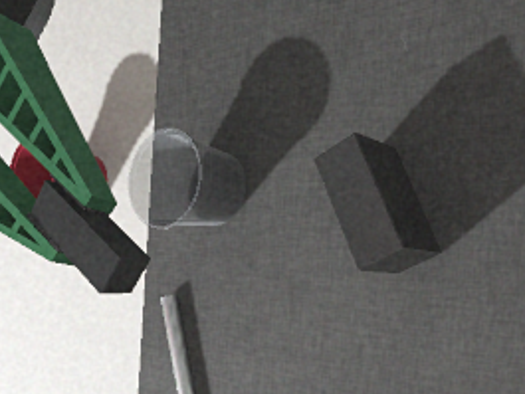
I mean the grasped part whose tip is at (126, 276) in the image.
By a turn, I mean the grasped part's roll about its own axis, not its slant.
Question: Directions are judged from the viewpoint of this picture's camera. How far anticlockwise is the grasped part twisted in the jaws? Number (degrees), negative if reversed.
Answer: 8

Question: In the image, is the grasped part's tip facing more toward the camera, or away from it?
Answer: toward
